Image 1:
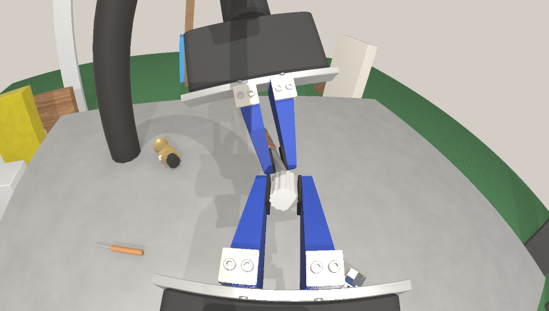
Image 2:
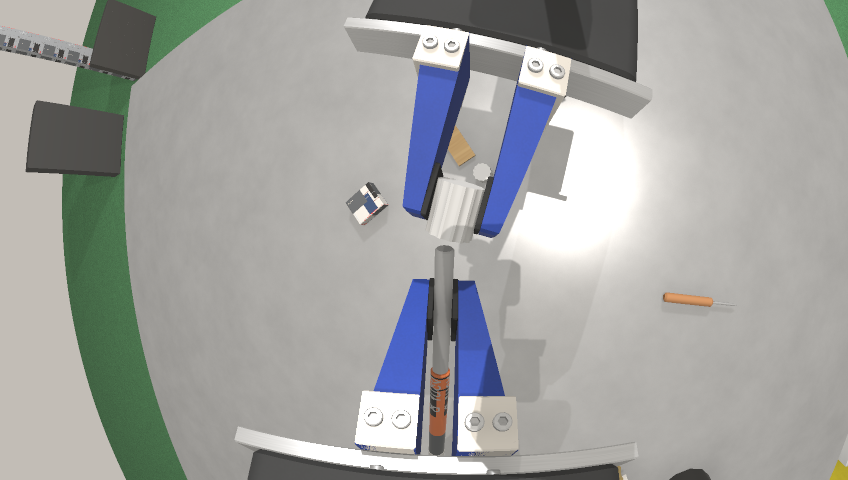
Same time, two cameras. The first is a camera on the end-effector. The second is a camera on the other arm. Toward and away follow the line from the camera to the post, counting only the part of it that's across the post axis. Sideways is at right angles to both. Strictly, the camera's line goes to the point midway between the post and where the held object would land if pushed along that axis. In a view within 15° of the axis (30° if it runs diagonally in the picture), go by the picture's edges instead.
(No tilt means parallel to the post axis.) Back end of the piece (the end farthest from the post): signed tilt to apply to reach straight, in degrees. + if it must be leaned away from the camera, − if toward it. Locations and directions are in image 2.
-6°
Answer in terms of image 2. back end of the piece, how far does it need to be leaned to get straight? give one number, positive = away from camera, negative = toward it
-6°
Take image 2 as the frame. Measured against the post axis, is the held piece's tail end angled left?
no
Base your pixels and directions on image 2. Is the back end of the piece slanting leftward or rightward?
It slants rightward.
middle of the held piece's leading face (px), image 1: (284, 181)
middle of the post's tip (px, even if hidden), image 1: (284, 177)
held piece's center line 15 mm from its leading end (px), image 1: (283, 195)
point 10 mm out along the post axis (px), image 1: (287, 183)
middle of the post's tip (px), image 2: (444, 248)
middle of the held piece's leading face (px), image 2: (448, 234)
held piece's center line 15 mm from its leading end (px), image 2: (458, 195)
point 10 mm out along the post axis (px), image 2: (445, 223)
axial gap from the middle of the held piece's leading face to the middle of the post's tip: 5.8 mm
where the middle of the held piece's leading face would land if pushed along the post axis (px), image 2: (447, 248)
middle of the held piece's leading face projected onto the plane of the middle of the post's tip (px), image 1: (282, 177)
